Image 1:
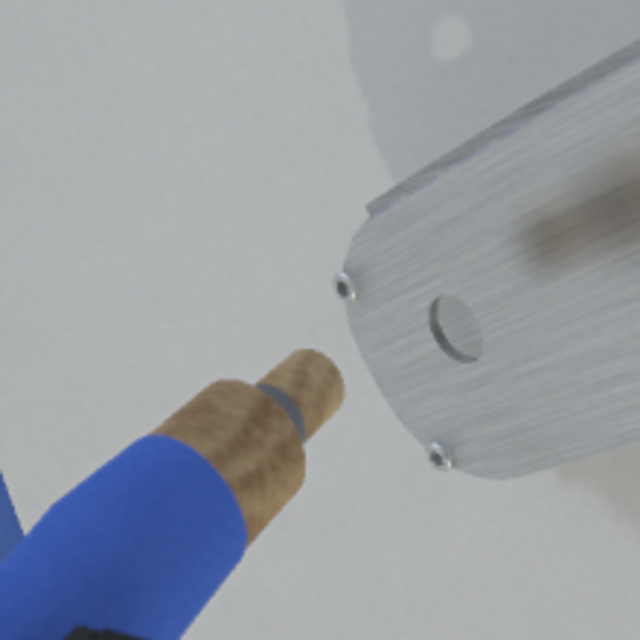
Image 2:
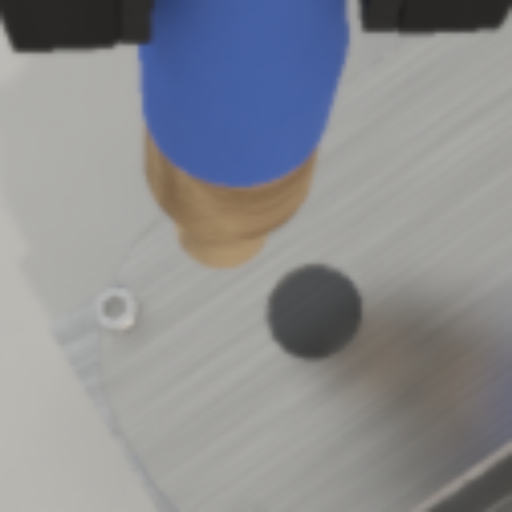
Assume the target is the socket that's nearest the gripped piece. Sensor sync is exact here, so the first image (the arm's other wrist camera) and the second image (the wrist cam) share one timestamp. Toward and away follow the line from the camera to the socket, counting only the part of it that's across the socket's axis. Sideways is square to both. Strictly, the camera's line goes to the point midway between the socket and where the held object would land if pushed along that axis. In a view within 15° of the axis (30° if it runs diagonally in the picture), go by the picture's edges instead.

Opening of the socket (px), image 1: [455, 329]
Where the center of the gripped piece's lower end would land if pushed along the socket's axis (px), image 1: [434, 305]
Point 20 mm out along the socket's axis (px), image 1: [327, 415]
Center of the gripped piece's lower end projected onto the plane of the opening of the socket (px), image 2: [280, 288]
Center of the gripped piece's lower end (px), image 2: [221, 226]

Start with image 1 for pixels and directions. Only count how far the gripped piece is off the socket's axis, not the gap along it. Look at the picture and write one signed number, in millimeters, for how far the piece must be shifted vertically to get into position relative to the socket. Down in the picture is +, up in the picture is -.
+3.4 mm

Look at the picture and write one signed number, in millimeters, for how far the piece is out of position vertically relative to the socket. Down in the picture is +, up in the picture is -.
-3.4 mm

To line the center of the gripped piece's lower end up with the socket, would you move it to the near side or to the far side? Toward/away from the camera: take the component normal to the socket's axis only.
Near side

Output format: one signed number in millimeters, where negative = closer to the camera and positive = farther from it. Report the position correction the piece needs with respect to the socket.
-0.9
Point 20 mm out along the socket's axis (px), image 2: [252, 246]
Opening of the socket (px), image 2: [313, 311]
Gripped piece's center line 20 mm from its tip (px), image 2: [233, 120]
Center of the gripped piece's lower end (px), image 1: [315, 381]

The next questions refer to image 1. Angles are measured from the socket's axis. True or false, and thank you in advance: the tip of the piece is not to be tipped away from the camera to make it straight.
True

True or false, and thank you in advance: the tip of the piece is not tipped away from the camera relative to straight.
False

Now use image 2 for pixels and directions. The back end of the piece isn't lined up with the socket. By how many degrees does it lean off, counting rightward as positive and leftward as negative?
+18°

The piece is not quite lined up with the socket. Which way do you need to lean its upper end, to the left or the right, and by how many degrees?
To the left, 18°
